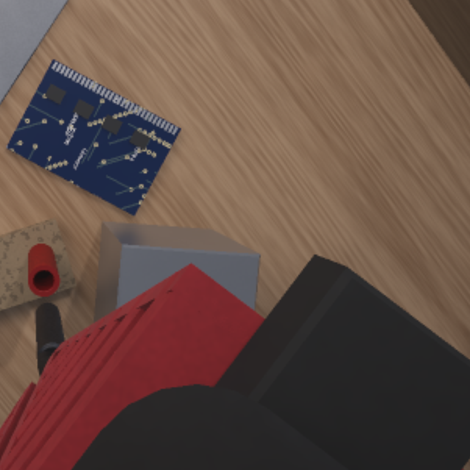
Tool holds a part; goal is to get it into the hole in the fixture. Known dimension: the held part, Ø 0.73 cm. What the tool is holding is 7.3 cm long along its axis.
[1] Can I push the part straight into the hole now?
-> Yes. It's lined up and straight, so slide it straight in.

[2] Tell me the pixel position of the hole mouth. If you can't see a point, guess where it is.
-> [43, 281]

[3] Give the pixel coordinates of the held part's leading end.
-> [47, 314]

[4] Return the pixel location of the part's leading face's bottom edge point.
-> [47, 323]

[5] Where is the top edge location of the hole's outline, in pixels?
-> [43, 270]

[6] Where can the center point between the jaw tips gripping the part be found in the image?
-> [54, 381]

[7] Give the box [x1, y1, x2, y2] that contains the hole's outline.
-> [33, 270, 54, 291]

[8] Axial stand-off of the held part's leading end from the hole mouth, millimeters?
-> Can't tell exactly when looking along the axis: probably 21 to 42 mm. A side view would settle it.

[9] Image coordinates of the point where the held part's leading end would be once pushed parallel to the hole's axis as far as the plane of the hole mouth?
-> [43, 281]

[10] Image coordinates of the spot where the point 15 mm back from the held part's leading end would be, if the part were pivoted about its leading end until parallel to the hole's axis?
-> [49, 332]
